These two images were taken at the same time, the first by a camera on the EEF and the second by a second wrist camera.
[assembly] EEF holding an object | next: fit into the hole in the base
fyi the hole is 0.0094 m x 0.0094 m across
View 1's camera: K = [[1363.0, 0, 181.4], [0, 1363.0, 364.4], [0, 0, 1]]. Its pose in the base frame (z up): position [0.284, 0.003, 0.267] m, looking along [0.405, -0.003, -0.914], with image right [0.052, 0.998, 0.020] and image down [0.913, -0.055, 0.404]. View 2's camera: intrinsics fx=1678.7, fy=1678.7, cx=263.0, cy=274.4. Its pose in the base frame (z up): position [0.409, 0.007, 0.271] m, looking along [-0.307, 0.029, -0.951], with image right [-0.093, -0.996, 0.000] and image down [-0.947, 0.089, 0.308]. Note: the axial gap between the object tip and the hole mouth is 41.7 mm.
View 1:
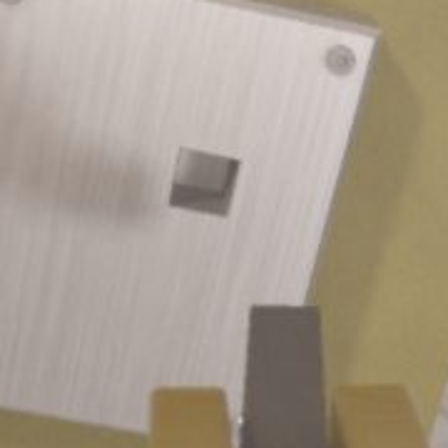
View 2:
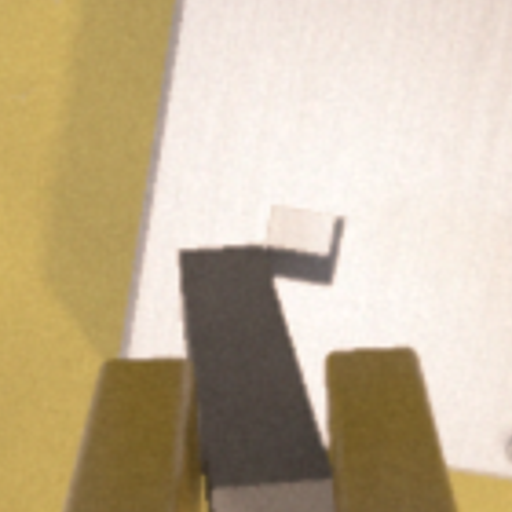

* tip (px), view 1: (284, 337)
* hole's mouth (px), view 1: (204, 183)
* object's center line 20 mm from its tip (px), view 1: (283, 400)
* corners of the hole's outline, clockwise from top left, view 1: (181, 149), (240, 161), (226, 217), (168, 206)
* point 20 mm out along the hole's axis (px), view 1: (209, 223)
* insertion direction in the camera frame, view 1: [-0.02, -0.40, 0.91]
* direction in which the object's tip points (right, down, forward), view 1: [0.07, -0.38, 0.92]
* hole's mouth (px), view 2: (302, 246)
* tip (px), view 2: (222, 286)
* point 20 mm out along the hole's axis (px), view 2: (306, 295)
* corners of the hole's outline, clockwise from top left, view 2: (273, 206), (344, 218), (331, 285), (261, 274)
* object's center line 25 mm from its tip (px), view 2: (241, 376)
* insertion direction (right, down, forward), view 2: [0.00, -0.31, 0.95]
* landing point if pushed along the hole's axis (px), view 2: (230, 185)
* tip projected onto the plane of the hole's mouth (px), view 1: (260, 236)
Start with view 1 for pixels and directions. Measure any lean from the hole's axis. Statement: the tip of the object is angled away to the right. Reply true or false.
true
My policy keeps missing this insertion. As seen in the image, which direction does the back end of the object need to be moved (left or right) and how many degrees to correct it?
Right, 5 degrees
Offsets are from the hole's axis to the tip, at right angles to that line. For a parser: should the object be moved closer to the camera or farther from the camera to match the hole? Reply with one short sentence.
It should be moved closer to the camera.
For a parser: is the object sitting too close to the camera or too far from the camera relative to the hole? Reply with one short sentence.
It is too far from the camera.
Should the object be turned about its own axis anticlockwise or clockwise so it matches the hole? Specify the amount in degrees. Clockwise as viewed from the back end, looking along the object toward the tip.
13 degrees clockwise
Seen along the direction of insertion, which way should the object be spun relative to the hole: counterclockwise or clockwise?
It should be spun clockwise.
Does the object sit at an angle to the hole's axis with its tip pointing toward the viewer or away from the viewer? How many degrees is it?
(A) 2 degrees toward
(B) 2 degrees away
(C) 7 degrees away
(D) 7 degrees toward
B
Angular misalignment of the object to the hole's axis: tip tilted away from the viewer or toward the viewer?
away
